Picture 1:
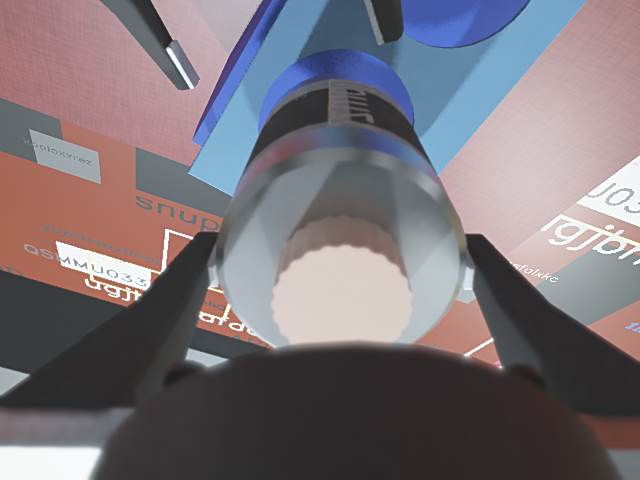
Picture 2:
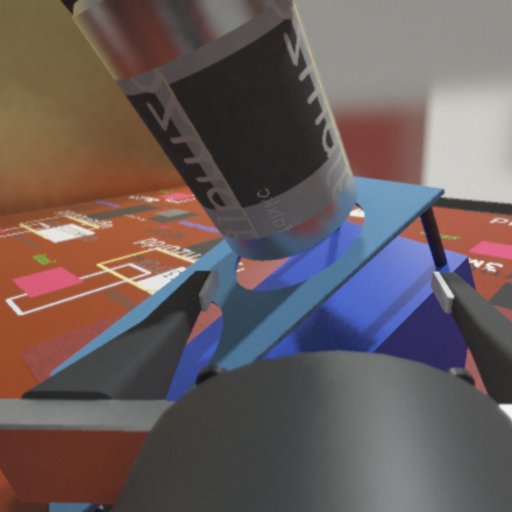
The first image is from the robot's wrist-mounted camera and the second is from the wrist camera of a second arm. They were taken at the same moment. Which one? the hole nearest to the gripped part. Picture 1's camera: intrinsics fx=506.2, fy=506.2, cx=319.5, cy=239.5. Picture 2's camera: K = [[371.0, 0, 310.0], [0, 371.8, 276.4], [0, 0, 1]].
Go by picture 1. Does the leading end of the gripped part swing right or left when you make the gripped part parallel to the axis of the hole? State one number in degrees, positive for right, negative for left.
-4
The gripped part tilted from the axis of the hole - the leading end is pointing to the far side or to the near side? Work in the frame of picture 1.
far side
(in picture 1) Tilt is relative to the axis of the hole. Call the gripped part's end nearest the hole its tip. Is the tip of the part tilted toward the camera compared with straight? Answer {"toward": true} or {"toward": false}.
{"toward": false}
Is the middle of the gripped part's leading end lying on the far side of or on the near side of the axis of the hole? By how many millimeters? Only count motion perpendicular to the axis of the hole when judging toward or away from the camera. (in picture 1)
3.4 mm to the far side
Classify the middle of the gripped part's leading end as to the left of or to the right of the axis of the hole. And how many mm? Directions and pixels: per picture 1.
2.2 mm left
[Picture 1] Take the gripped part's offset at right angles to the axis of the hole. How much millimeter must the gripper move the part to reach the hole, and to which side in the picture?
2.2 mm to the right
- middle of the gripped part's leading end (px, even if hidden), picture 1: x=336, y=150
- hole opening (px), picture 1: x=336, y=130
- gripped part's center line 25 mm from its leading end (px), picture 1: x=337, y=177
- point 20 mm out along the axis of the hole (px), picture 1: x=343, y=153
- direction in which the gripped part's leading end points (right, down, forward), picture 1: [0.02, -0.47, 0.88]
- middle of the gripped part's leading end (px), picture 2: x=291, y=214
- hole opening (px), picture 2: x=296, y=239
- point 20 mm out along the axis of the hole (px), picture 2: x=271, y=196
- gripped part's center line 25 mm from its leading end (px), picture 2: x=263, y=156
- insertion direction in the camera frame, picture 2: [0.42, 0.72, 0.56]
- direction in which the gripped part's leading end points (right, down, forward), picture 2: [0.35, 0.66, 0.66]
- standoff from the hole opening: 8.8 mm
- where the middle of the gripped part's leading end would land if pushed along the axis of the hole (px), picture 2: x=301, y=232
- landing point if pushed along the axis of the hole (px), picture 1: x=333, y=141
